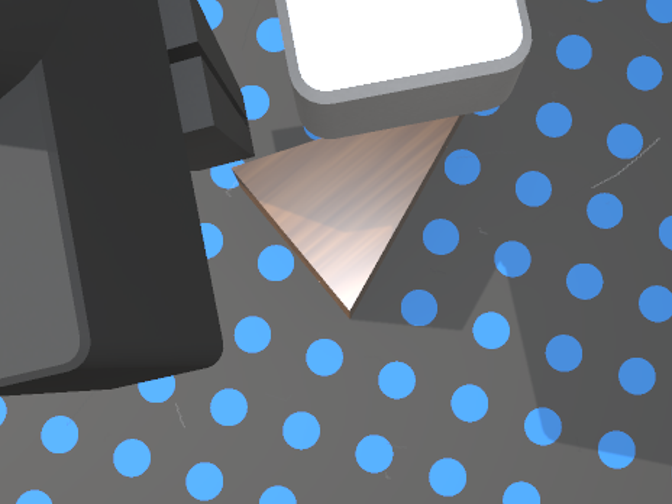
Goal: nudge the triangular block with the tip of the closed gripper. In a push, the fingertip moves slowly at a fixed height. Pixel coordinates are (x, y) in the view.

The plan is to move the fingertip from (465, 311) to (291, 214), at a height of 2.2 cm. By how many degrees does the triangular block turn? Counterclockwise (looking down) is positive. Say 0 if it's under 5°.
-57
